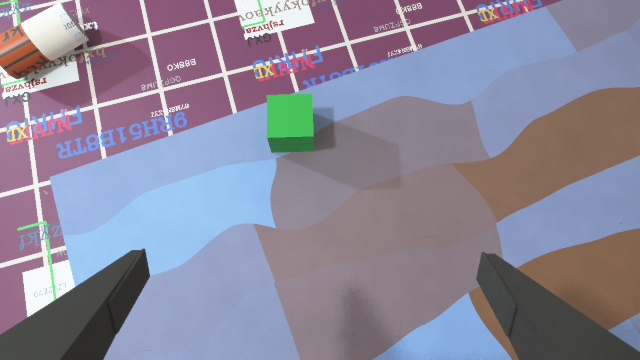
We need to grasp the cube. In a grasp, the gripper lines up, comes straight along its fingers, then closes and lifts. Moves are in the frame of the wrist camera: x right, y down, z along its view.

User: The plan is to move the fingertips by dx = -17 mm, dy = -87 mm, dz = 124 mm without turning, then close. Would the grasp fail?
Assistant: Yes
